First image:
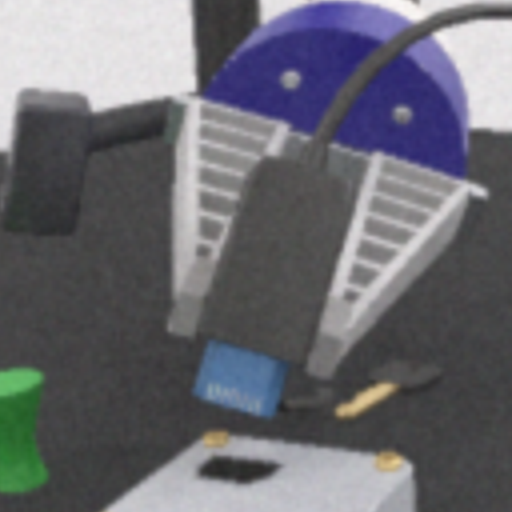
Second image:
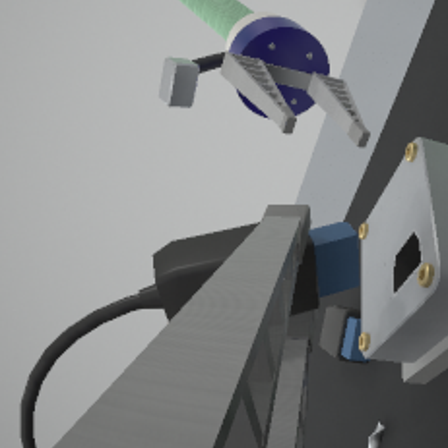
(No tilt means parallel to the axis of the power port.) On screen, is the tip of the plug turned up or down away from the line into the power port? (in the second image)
up
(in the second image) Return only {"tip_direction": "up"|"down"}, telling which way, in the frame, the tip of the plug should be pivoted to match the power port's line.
{"tip_direction": "down"}
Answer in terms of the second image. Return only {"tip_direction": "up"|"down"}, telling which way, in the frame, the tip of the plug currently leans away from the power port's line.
{"tip_direction": "up"}
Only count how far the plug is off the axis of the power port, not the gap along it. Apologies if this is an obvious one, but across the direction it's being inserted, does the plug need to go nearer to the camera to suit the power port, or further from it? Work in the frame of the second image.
nearer
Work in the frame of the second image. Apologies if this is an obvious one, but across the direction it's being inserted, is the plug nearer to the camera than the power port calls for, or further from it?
further
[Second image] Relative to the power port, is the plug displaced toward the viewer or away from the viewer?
Away from the viewer
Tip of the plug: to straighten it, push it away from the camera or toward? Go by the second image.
Toward
